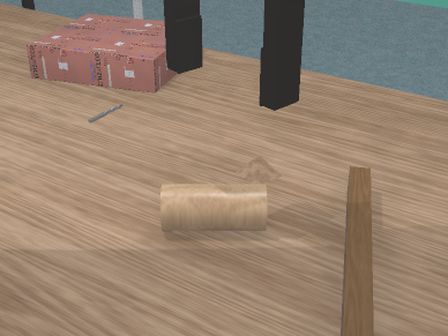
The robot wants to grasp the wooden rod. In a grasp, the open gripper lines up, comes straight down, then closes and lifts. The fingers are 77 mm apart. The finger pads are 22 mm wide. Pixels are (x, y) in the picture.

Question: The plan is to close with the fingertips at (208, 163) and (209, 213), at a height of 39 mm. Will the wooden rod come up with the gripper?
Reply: No
